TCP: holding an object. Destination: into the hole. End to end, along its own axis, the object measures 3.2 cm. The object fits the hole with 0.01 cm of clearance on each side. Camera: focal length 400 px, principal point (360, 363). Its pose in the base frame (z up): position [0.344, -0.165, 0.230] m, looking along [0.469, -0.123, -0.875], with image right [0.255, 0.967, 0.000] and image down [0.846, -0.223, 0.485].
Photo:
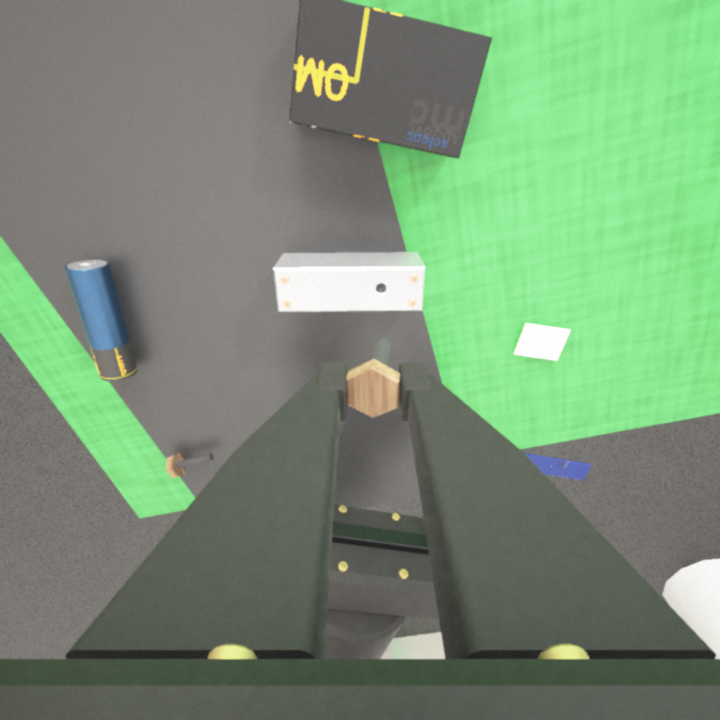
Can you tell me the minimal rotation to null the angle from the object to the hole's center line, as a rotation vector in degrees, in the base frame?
[-8, 2, 0]
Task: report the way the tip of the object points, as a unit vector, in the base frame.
[0.04, 0.14, -0.99]
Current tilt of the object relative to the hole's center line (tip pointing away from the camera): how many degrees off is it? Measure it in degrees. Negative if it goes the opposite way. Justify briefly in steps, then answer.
Tip at (382, 345)
30 mm back along its center line: (373, 389)
If it were straight, that would be at (387, 390)
The difference has a component of 2.0 px towards the camera
At about 2.85 px/mm, that's 2.0 / 2.85 = 0.7 mm
Its rear end leans asin(0.7 / 30) = 1° that way, so its tip points away from the camera
Answer: 1
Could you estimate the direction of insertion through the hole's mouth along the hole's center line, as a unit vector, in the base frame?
[0.00, 0.00, -1.00]
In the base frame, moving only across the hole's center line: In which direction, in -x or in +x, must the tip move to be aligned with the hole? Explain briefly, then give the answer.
Move right ≈ 2.2 mm, along [0.11, 0.99, 0.00]
Move away from the camera ≈ 2.2 mm, along [0.99, -0.11, 0.00]
x: 2.2 × 0.11 + 2.2 × 0.99 = 2.4 mm
Answer: +x
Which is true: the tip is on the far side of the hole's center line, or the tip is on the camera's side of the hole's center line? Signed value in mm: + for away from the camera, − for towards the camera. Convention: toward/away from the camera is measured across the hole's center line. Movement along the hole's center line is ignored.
-2.2
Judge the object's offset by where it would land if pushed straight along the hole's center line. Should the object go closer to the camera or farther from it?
Farther
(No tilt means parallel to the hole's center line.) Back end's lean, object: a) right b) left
b
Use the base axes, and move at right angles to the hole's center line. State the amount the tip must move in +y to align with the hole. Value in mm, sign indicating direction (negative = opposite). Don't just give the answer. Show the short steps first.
Move right ≈ 2.2 mm, along [0.11, 0.99, 0.00]
Move away from the camera ≈ 2.2 mm, along [0.99, -0.11, 0.00]
y: 2.2 × 0.99 + 2.2 × -0.11 = 1.9 mm
Answer: 1.9
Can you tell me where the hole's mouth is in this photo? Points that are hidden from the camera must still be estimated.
(381, 288)
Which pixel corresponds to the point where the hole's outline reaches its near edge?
(380, 283)
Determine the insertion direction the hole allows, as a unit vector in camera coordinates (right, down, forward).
[0.00, -0.49, 0.87]
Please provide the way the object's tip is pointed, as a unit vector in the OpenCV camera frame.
[0.14, -0.48, 0.87]
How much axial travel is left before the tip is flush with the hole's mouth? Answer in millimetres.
69.2 mm
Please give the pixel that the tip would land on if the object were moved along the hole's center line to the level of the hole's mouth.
(376, 285)
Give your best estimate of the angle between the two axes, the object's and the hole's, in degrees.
8°
